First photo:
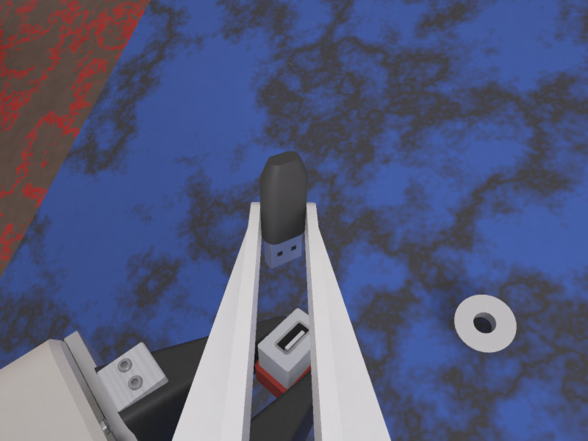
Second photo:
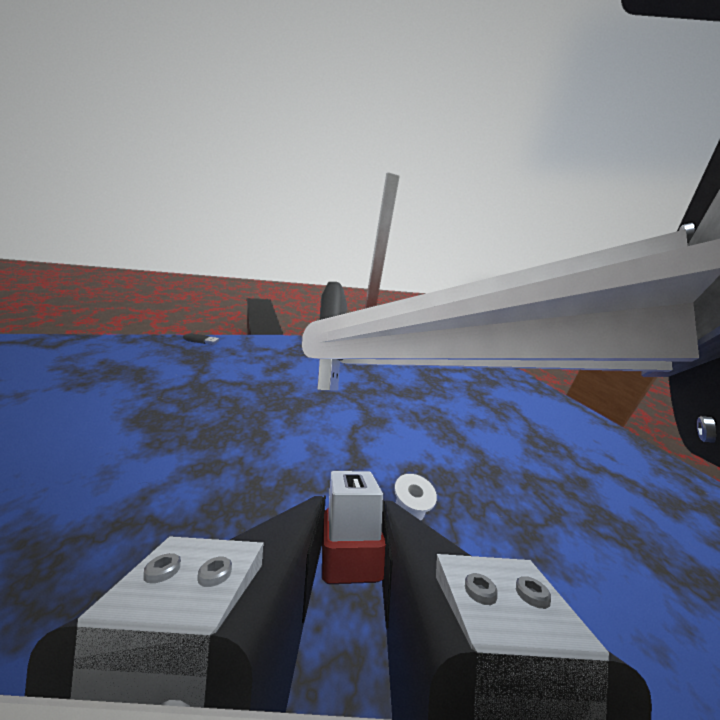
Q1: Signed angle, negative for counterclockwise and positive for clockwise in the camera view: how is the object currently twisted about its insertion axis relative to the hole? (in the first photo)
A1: 17°
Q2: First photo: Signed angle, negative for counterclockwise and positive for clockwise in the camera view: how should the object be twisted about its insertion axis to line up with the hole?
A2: -17°
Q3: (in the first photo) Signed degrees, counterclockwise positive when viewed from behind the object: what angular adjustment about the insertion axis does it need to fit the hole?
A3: +17
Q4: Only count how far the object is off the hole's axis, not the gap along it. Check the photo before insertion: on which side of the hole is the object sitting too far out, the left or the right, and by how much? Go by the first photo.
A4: The left, 4.1 mm
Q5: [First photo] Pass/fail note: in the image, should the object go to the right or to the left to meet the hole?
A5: To the right
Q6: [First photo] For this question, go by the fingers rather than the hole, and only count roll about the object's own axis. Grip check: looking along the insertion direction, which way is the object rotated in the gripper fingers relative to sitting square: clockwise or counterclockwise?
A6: Counterclockwise
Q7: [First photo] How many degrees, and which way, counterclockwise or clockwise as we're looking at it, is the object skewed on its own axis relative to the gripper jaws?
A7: 31 degrees counterclockwise
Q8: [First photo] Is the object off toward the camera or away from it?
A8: away
